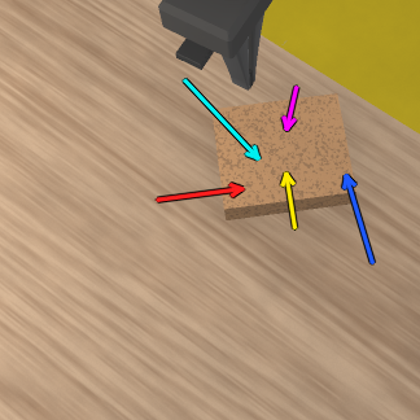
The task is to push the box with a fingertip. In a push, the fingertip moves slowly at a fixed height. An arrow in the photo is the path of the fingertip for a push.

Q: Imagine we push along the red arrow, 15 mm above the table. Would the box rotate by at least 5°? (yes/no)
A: yes
